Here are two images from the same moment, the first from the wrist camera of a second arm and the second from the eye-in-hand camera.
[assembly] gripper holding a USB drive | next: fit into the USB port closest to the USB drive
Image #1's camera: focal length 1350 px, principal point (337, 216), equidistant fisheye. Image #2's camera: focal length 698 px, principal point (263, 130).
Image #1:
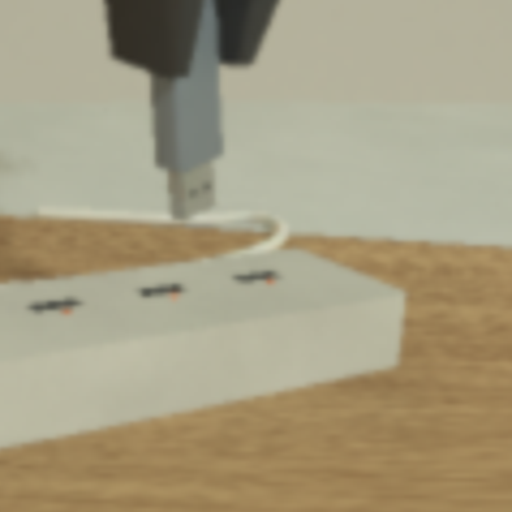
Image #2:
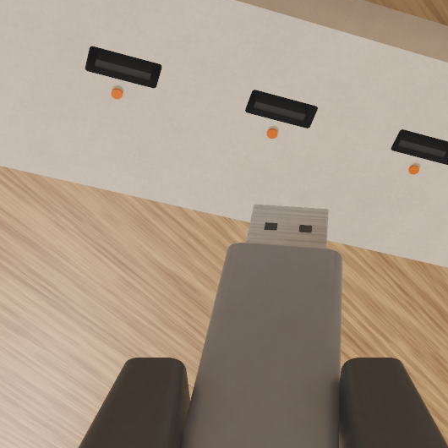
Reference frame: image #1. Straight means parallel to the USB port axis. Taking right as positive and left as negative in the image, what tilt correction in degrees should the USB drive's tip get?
-7.7°
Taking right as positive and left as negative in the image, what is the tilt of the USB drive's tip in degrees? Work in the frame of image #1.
7.7°
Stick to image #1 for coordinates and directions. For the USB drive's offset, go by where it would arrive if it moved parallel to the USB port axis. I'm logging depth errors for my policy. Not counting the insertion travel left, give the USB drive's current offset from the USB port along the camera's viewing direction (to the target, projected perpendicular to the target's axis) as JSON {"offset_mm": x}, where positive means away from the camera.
{"offset_mm": -4}
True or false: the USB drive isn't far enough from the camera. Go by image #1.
True
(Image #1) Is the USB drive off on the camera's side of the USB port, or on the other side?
the camera's side
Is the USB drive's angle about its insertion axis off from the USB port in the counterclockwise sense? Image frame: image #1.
Yes.
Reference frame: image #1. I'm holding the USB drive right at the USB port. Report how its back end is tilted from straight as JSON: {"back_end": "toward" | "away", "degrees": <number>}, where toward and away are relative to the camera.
{"back_end": "toward", "degrees": 5.2}
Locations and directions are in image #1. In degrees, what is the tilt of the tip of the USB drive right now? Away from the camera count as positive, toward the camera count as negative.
+5.2°
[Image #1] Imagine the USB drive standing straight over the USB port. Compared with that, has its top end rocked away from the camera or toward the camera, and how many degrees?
Toward the camera, 5.2 degrees.
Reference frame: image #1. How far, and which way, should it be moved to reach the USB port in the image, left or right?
6 mm left
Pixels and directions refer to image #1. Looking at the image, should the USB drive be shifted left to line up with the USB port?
Yes
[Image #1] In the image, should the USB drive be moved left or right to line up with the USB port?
Left
